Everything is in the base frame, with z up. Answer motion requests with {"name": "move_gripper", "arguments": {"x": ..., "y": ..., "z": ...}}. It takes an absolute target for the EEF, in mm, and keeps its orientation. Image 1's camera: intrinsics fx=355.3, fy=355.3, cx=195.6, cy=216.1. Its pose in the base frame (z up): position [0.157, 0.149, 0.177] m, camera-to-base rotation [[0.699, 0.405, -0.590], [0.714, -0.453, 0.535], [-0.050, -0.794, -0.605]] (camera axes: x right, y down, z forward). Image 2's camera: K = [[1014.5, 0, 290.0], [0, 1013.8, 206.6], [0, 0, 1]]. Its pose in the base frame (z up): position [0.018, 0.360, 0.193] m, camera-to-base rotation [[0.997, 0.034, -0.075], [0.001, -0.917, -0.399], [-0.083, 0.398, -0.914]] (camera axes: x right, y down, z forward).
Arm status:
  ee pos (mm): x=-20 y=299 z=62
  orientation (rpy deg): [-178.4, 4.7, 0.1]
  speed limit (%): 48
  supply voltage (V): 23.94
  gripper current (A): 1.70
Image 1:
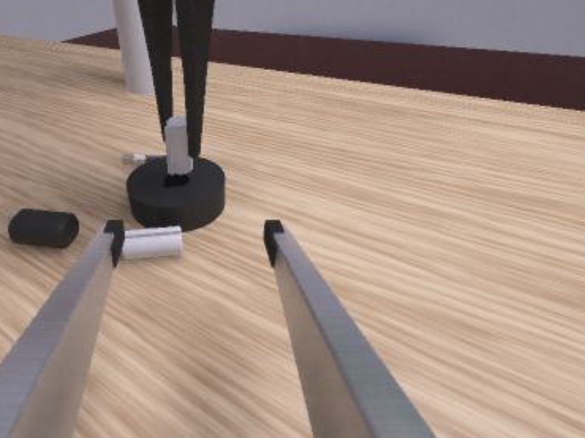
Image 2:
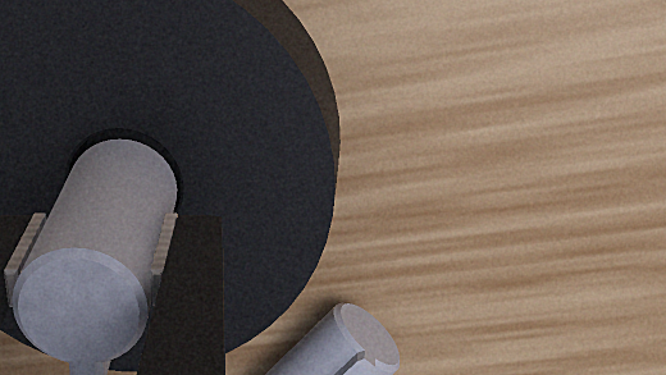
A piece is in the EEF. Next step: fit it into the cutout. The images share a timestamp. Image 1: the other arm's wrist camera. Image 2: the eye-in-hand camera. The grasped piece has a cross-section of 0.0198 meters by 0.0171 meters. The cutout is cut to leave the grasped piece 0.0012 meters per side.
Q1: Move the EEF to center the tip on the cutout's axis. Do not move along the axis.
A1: {"name": "move_gripper", "arguments": {"x": -22, "y": 296, "z": 62}}

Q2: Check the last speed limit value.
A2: 48%
